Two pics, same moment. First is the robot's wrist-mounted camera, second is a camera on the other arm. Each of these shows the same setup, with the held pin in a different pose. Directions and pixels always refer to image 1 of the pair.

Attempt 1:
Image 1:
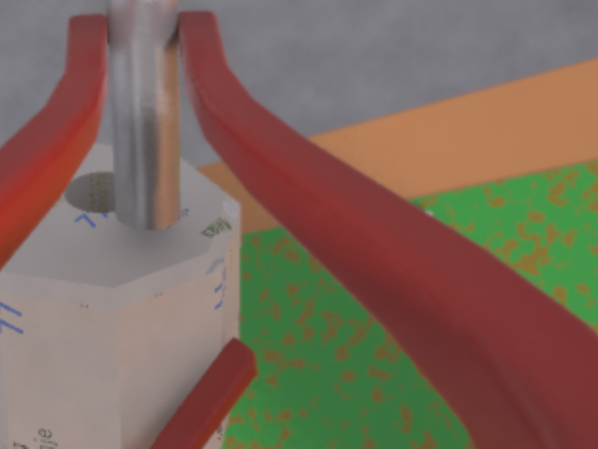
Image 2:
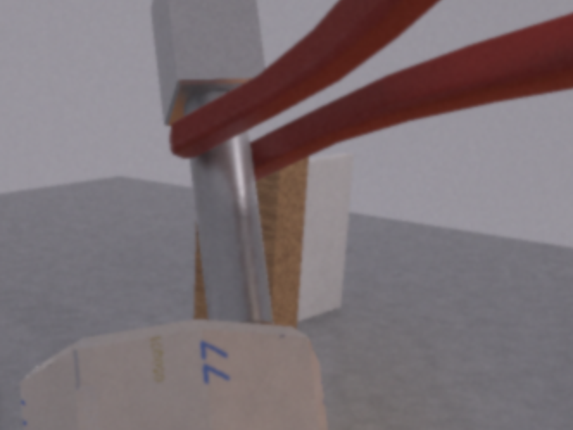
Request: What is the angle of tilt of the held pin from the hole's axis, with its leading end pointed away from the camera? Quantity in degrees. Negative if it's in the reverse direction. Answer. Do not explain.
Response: 0

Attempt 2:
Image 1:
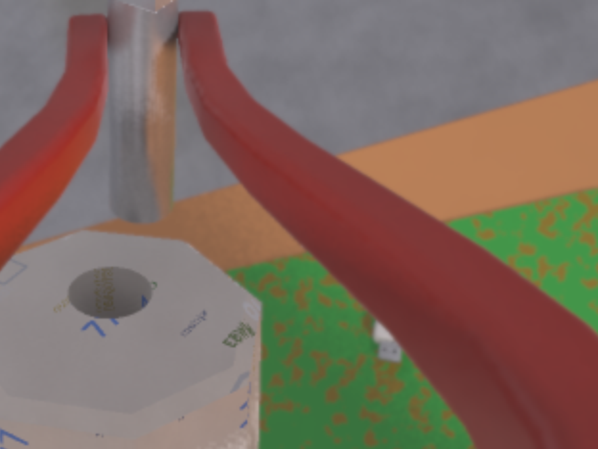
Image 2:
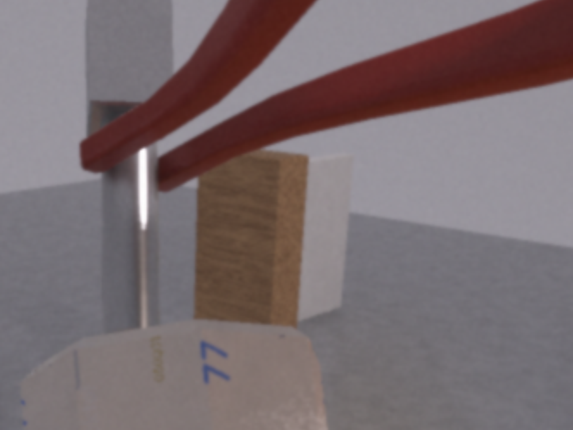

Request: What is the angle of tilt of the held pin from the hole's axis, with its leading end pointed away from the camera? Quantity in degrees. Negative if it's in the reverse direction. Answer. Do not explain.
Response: 5

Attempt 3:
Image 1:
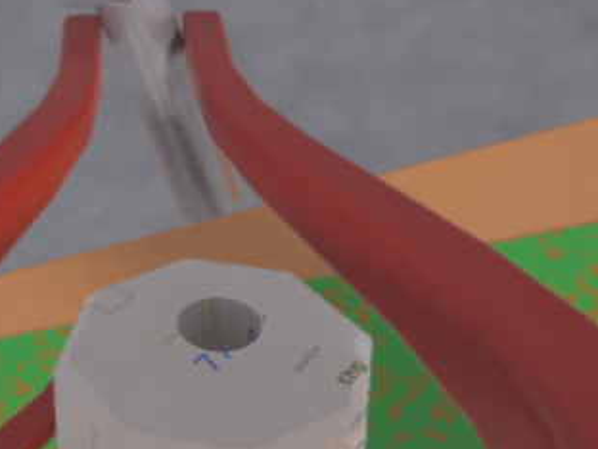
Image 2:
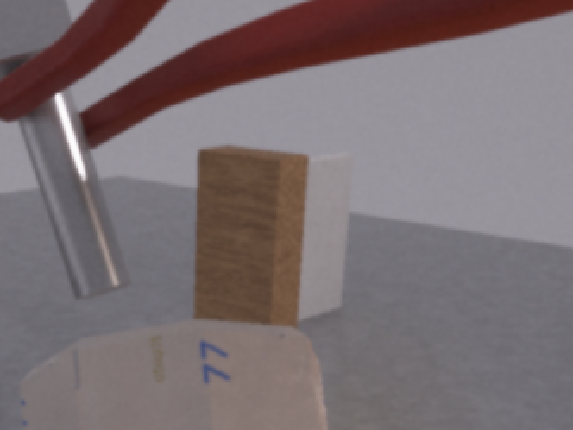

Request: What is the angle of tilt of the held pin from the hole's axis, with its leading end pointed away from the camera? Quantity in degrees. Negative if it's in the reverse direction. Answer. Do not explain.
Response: 2

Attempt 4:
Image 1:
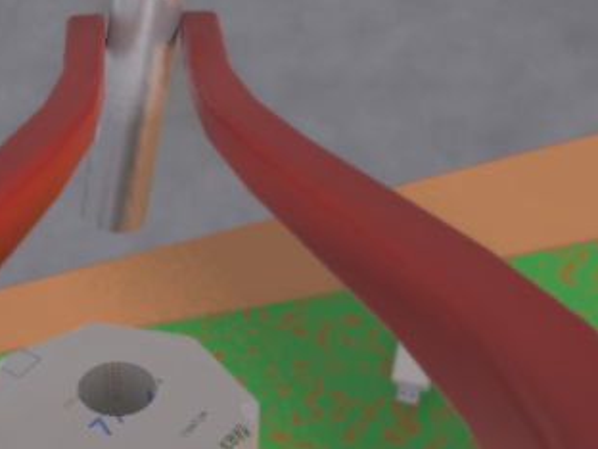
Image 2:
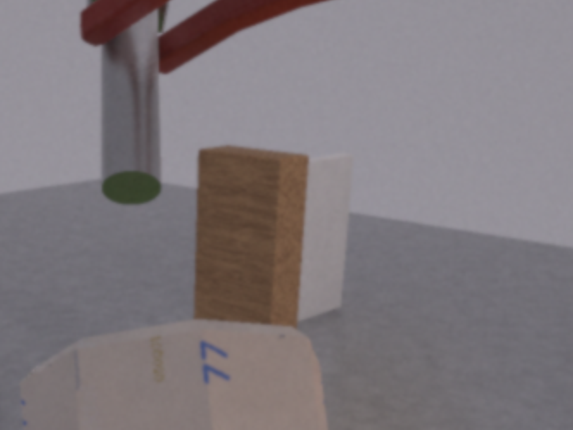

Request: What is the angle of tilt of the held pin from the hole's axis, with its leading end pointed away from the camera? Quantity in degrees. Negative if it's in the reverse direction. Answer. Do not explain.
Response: -3

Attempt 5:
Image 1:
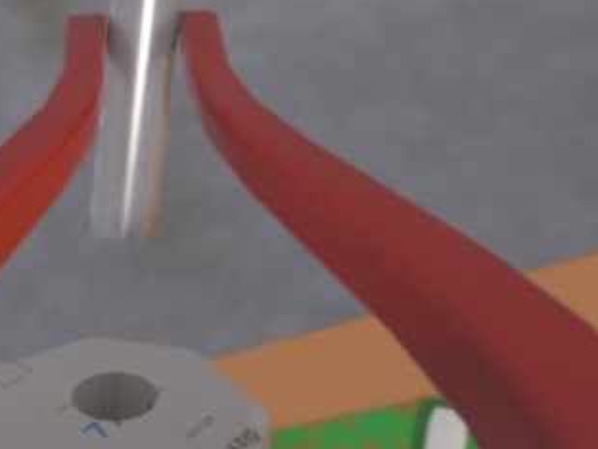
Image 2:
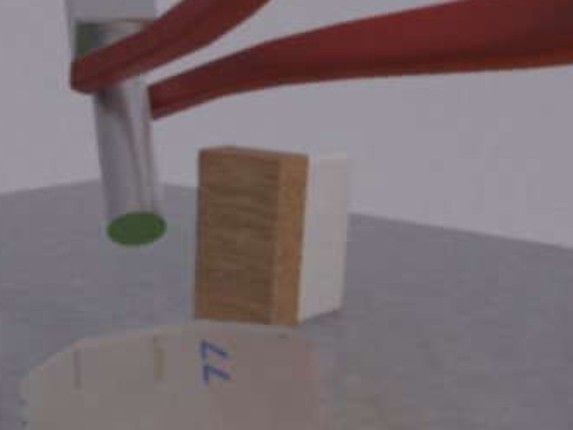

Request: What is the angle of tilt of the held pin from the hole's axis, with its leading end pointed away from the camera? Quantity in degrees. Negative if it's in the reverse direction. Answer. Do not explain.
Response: -9

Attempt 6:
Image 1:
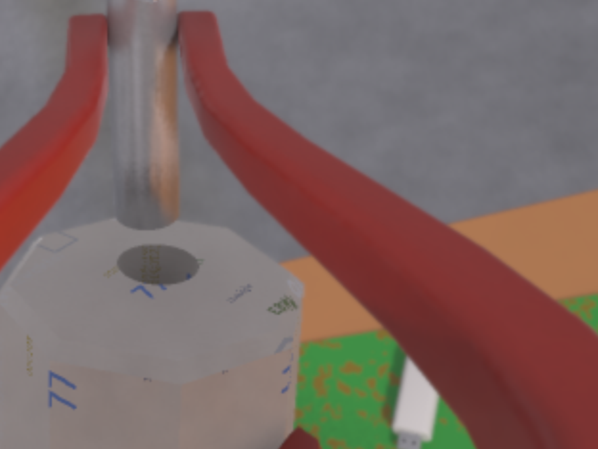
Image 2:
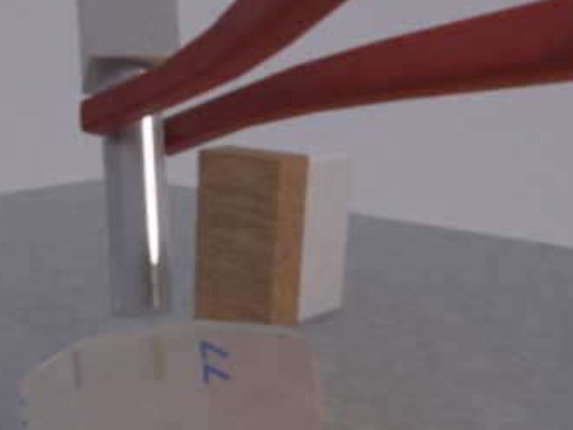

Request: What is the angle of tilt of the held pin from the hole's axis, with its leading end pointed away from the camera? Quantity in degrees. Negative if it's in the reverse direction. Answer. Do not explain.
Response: 6
